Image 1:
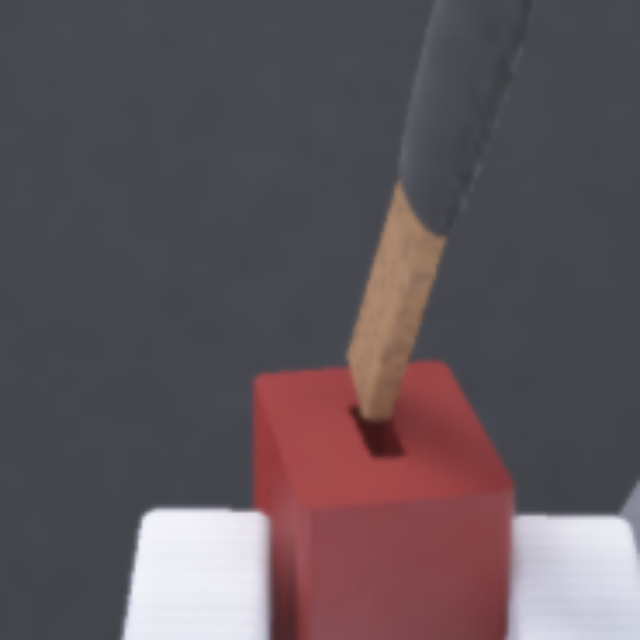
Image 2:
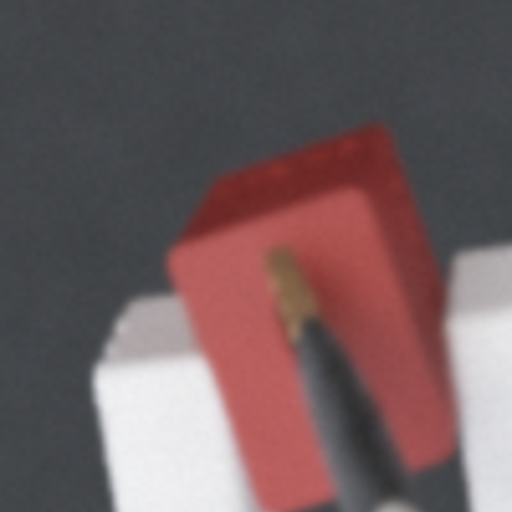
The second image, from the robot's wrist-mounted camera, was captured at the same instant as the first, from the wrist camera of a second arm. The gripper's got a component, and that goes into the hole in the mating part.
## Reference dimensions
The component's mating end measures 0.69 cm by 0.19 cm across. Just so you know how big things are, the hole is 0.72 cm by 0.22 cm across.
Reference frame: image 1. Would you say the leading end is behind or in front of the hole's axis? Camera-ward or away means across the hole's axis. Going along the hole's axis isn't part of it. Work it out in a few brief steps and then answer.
Image 1: leading end at (368, 387), hole at (377, 429)
Image 2: leading end at (291, 295), hole at (311, 353)
Let g be the gap along the axis, d the offset away from image 1's camera, and s the offset to the right in image 1
s ≈ -0.6 mm
In image 1 it looks 2.6 mm out along the axis: 0.89 g + 0.45 d = 2.6
In image 2 it looks -2.9 mm out along the axis: 0.26 g - 0.87 d - 0.42 s = -2.9
Solving: g = 0.9 mm, d = 3.9 mm
So: behind
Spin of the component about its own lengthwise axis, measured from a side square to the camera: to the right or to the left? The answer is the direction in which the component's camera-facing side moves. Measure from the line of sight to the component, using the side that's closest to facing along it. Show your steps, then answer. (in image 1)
Across its leading end, its midline runs from (354, 386) to (382, 388)
Square to the camera, that would run from (354, 383) to (382, 391)
So it's rolled about 19° to the right
So: right
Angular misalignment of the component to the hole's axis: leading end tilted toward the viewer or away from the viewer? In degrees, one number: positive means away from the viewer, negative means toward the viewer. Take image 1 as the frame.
10
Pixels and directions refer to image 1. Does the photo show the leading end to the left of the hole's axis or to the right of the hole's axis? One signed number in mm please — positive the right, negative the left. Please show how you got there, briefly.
Leading end at (368, 387), hole at (377, 429)
Gap along the axis ≈ 0.9 mm
Pushed straight in, it lands at (368, 400)
Its miss has a component of 10.2 px to the left
Scale that way ≈ 16.0 px/mm
Offset = 10.2 / 16.0 = 0.6 mm
So: -0.6
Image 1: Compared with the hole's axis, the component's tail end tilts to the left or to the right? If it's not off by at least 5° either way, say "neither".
right
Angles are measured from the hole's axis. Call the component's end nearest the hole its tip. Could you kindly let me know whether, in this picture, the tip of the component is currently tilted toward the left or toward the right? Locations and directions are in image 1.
The tip is tilted toward the left.
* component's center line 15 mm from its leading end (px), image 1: (427, 188)
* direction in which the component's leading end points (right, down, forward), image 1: [-0.24, 0.87, 0.44]
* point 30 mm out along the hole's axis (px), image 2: (261, 498)
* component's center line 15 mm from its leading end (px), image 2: (332, 390)
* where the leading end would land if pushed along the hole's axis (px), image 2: (293, 291)
